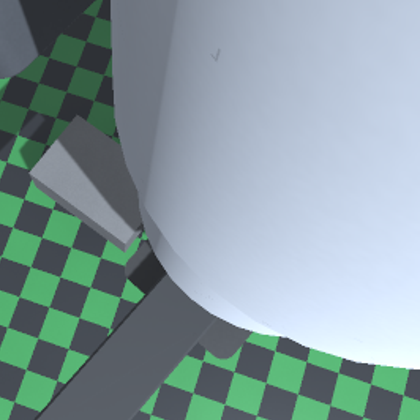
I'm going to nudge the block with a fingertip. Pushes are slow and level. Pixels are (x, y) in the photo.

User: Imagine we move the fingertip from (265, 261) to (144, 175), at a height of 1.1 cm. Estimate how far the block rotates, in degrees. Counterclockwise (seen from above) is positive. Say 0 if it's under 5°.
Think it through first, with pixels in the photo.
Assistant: In the photo, it goes mostly left.
The center of mass is at (101, 184).
The push's line passes above the center of mass.
Pushing left, above the center of mass, turns it counterclockwise.
Answer: 8
